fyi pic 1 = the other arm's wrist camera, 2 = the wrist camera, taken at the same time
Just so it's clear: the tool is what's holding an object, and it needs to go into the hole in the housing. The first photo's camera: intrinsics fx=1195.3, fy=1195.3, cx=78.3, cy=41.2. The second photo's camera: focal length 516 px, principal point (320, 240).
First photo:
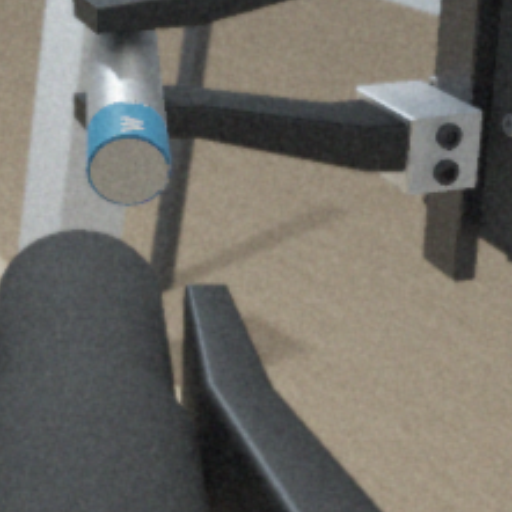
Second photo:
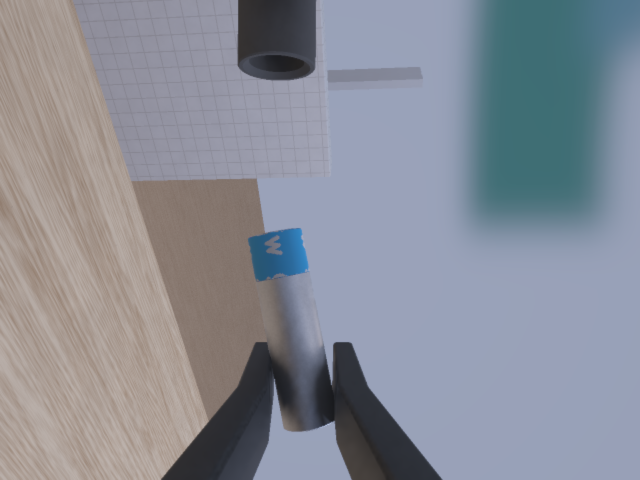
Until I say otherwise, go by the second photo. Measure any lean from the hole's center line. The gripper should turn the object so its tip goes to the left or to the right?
So the tip goes to the right.
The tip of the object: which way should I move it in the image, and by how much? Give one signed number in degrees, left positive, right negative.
-11°
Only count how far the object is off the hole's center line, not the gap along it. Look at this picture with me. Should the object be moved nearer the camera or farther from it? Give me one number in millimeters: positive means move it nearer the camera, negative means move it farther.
-8.4 mm
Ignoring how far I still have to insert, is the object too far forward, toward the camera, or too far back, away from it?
It's too far forward.
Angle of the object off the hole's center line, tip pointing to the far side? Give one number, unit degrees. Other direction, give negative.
1
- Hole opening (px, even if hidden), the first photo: (78, 305)
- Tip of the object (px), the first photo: (128, 171)
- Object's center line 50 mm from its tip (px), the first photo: (122, 38)
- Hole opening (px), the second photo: (276, 68)
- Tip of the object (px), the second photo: (274, 232)
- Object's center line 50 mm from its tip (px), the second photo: (310, 422)
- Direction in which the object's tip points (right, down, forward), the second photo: [-0.19, -0.98, 0.04]
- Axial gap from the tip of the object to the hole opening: 4.67 cm
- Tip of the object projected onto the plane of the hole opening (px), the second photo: (276, 56)
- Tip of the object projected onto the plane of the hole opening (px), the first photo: (143, 303)
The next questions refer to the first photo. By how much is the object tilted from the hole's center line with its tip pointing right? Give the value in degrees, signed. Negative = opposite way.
-1
